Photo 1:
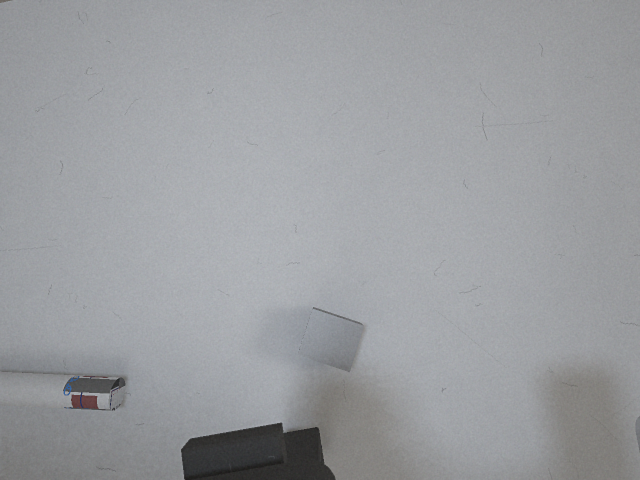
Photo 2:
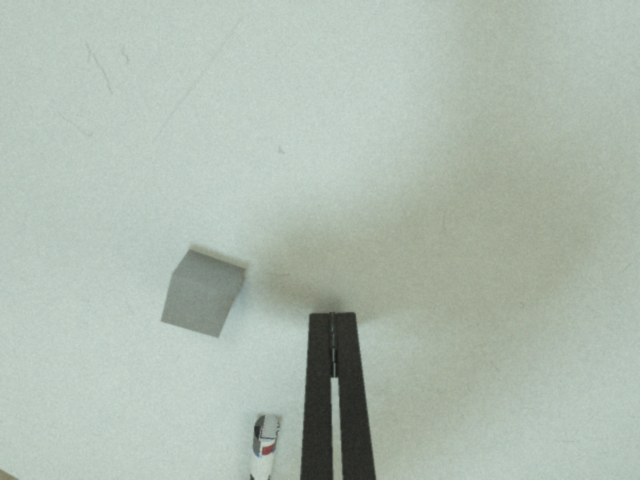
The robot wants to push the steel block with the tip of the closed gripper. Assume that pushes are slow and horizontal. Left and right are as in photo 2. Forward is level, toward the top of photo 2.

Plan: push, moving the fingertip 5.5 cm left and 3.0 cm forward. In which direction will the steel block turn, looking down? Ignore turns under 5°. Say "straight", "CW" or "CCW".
CCW
